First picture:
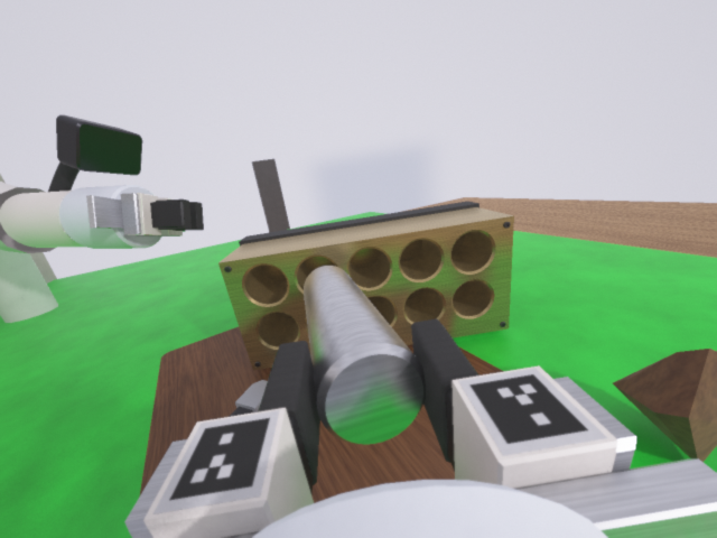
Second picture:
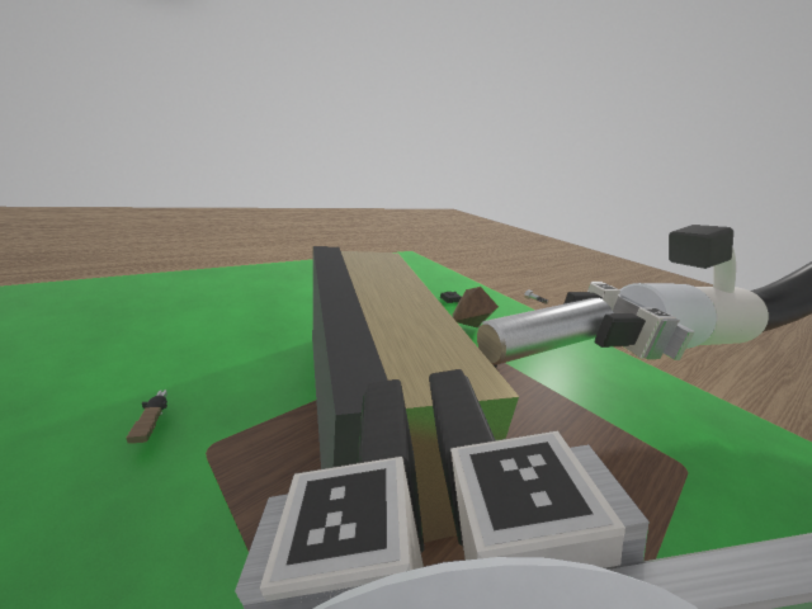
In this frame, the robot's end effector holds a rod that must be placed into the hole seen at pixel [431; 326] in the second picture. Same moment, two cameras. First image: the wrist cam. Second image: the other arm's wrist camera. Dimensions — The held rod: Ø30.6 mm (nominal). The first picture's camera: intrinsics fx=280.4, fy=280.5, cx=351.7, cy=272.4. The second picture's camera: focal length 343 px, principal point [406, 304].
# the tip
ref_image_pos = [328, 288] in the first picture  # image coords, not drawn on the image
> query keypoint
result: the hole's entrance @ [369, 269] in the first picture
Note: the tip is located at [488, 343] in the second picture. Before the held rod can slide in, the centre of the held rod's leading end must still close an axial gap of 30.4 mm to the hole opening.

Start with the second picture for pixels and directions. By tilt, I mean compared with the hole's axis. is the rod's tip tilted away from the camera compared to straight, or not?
no
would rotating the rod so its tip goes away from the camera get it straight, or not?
yes
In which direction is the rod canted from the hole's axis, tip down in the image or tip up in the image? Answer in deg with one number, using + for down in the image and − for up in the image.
9
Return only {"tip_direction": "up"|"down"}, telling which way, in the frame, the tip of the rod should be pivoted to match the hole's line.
{"tip_direction": "up"}
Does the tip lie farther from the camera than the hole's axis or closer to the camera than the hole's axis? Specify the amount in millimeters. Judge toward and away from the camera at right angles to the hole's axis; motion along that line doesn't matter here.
Closer, 26.7 mm
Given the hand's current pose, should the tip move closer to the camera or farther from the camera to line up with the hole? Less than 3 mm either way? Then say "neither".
Farther
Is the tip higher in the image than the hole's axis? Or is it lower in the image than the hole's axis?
Lower
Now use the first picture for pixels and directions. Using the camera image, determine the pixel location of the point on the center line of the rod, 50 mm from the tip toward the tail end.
[341, 318]
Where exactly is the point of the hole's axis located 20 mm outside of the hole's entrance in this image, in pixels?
[373, 278]
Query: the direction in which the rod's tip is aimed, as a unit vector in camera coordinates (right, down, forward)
[-0.20, -0.22, 0.96]
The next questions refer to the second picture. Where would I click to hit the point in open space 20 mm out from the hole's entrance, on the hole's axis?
[456, 325]
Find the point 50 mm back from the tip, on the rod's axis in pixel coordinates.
[544, 329]
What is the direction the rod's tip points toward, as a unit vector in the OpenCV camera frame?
[-0.91, 0.15, -0.39]
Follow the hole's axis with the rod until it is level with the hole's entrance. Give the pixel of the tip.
[447, 345]
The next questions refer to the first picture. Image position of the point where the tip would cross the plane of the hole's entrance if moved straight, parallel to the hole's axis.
[328, 272]
